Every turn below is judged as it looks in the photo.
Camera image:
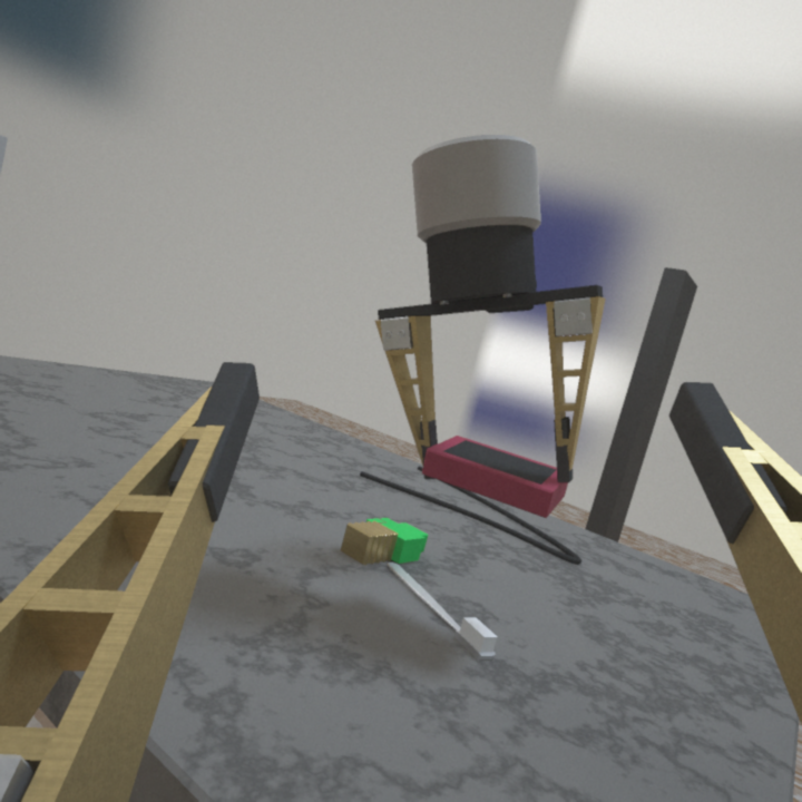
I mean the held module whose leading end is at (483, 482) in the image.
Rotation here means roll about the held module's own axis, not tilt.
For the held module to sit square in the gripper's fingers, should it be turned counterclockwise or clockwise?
counterclockwise
